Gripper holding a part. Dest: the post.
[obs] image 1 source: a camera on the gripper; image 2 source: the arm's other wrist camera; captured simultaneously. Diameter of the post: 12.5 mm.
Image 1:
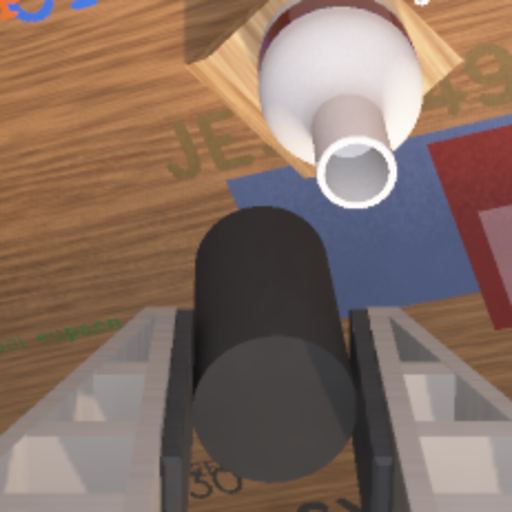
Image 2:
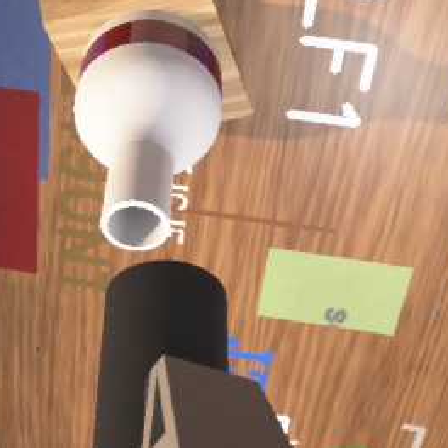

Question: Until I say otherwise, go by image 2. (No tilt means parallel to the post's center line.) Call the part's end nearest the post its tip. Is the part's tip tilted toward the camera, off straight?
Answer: Yes.
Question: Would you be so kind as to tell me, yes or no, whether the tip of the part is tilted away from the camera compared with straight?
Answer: No
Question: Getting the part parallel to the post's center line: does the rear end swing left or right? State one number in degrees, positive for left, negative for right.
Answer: 1.8
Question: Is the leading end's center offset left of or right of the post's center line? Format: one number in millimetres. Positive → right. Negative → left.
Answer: 5.9
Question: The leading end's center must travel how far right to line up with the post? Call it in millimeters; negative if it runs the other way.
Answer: -5.9
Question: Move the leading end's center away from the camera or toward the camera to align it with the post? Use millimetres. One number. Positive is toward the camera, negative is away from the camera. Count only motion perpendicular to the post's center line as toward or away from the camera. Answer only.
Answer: -14.0
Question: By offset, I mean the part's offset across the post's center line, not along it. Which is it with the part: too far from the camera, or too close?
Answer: Too close to the camera, 14.0 mm.
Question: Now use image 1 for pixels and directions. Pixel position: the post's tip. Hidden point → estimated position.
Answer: (356, 173)
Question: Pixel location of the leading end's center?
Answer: (261, 266)
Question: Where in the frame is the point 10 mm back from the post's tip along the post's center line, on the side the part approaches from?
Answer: (362, 204)
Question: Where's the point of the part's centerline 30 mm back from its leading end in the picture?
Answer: (274, 404)
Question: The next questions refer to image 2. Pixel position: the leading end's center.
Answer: (166, 297)
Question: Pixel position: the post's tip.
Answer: (135, 227)
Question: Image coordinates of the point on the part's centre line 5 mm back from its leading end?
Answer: (165, 325)
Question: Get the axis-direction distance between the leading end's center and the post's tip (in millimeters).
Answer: 28.1 mm
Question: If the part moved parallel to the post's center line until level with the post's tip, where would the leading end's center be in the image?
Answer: (174, 170)
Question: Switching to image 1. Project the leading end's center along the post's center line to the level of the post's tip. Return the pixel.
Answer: (259, 169)
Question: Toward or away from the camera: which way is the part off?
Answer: Toward the camera
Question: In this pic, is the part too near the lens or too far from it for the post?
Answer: Too near
